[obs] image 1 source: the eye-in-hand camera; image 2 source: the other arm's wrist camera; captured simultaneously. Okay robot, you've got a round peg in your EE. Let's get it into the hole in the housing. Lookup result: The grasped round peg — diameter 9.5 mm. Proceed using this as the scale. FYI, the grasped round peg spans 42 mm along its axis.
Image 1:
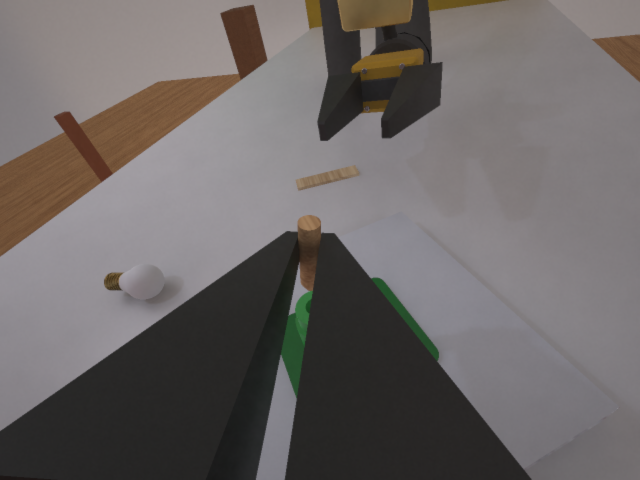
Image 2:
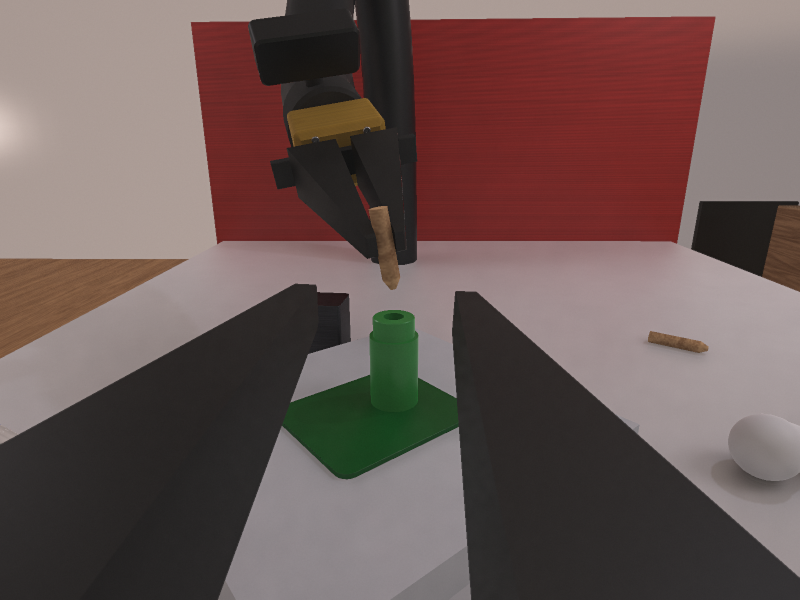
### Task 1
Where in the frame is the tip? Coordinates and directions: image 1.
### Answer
(310, 288)
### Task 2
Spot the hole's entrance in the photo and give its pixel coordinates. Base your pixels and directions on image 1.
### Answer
(315, 306)
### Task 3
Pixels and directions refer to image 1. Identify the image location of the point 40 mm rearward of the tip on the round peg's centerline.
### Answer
(309, 227)
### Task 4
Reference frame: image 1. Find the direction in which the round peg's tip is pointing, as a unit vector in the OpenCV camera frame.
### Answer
[-0.01, 0.73, 0.69]
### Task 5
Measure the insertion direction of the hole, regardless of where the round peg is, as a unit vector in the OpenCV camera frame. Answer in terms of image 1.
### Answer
[0.16, 0.73, 0.67]
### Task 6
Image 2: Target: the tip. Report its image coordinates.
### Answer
(393, 288)
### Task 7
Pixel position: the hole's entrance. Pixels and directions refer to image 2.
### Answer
(393, 316)
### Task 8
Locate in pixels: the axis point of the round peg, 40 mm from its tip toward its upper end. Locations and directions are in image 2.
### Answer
(378, 213)
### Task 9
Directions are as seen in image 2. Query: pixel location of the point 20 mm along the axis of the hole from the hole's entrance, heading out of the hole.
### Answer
(393, 280)
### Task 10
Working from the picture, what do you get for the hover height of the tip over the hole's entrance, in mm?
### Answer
15 mm
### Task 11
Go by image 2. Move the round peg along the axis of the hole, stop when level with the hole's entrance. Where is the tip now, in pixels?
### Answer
(393, 316)
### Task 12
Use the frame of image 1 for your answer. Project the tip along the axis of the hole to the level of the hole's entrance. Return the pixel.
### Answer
(315, 306)
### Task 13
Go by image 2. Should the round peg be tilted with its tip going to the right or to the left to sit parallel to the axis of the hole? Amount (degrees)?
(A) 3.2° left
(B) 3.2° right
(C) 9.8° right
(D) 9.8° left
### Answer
D
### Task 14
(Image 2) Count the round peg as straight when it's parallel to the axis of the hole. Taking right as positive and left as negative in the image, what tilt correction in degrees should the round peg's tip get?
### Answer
-9.8°
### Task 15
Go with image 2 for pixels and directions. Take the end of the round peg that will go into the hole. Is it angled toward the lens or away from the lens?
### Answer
Away from the lens
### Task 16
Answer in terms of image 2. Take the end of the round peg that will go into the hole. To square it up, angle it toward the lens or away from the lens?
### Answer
Toward the lens
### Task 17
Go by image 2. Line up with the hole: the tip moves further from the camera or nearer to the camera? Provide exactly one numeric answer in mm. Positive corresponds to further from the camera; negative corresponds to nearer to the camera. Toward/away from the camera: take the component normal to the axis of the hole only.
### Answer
0
